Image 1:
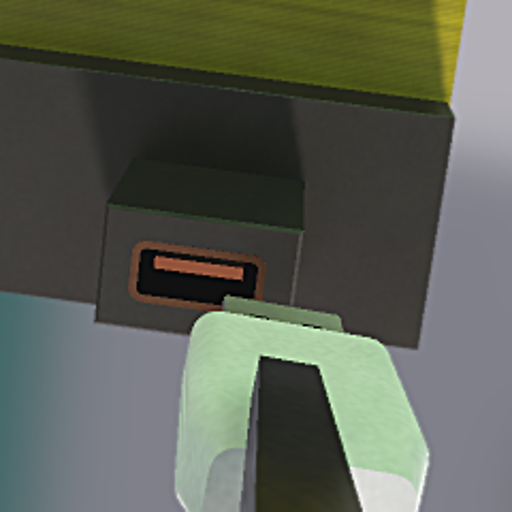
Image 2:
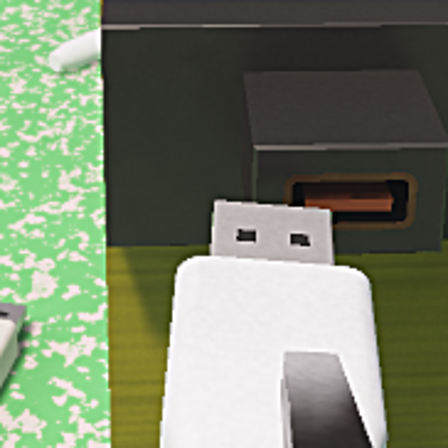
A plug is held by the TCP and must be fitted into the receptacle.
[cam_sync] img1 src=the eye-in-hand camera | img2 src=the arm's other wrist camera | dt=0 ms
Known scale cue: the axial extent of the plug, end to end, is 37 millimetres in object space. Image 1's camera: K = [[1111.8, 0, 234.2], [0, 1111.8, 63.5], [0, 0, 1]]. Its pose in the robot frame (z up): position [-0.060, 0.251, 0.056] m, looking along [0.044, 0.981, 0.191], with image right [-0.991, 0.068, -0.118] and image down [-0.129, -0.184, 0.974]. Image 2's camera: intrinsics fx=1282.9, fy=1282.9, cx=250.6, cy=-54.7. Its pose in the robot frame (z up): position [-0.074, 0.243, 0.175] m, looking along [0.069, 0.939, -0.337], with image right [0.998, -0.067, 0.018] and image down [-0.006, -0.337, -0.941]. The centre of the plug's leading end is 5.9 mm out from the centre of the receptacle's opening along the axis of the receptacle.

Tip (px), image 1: (278, 325)
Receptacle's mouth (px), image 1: (196, 278)
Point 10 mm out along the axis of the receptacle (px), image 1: (186, 316)
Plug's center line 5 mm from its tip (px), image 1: (281, 343)
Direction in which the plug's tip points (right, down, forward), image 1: [-0.02, -0.11, 0.99]
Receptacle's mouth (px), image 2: (349, 202)
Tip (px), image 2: (270, 221)
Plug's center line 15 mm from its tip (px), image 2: (271, 319)
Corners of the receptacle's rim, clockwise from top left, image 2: (292, 181), (409, 179), (406, 221), (290, 224)
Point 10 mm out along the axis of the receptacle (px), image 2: (363, 253)
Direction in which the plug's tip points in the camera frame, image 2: [0.01, -0.41, 0.91]
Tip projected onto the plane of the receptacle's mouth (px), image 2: (266, 192)
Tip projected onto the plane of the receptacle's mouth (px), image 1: (279, 302)
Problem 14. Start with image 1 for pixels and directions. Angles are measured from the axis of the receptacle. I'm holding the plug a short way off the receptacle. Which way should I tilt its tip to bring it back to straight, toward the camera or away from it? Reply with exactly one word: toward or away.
toward
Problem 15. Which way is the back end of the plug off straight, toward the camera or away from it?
Toward the camera, by 4.8°.
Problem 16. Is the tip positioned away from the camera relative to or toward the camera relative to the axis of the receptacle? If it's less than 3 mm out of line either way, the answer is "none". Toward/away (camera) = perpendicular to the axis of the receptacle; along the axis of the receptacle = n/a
none
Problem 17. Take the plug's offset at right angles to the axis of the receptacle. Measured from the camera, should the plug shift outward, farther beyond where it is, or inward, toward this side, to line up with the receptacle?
Inward
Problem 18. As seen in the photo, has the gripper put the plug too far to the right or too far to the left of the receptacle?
It has put it too far to the right.
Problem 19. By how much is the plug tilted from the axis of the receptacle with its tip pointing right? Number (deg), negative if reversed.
-4.2
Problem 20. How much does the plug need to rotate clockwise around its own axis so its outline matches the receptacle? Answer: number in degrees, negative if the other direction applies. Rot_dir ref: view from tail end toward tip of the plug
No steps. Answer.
-3.9
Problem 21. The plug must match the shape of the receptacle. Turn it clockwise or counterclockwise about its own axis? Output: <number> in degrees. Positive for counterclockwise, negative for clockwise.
3.9
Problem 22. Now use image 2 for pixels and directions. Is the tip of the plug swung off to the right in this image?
Yes.
